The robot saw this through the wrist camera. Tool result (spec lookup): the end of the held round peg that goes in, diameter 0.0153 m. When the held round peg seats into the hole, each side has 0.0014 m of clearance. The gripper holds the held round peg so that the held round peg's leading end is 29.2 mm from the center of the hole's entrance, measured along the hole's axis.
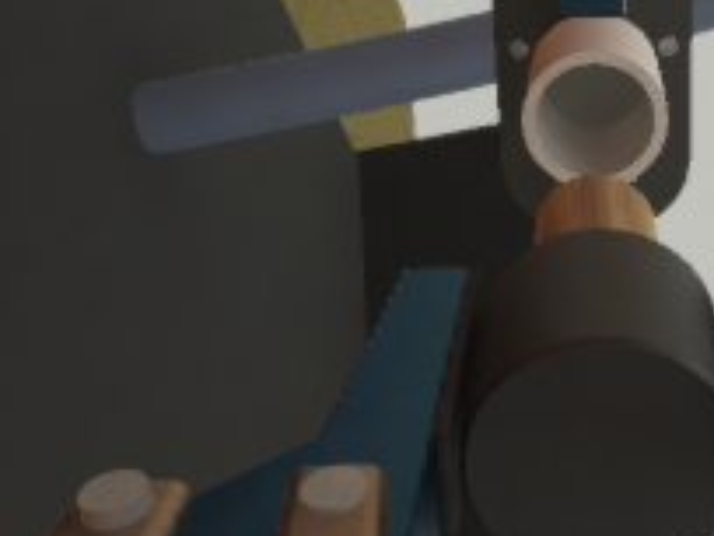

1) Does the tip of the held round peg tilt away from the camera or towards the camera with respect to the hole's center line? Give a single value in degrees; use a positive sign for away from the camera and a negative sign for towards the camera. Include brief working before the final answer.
Tip at [595, 230]
30 mm back along its center line: [600, 352]
If it were straight, that would be at [596, 356]
The difference has a component of 4.6 px towards the camera
At about 8.68 px/mm, that's 4.6 / 8.68 = 0.5 mm
Its rear end leans asin(0.5 / 30) = 1° that way, so its tip points away from the camera
=> 1
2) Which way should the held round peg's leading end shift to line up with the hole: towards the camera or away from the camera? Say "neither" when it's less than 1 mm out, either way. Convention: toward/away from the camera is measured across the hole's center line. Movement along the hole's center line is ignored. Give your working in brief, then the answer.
Tip at [595, 230], hole at [594, 121]
Gap along the axis ≈ 29.2 mm
Pushed straight in, it lands at [594, 149]
Its miss has a component of 27.9 px away from the camera
Scale that way ≈ 6.24 px/mm
Offset = 27.9 / 6.24 = 4.5 mm
=> towards
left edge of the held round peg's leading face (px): [534, 231]
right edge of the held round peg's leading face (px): [655, 229]
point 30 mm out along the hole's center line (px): [596, 200]
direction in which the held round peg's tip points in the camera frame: [-0.01, -0.33, 0.94]
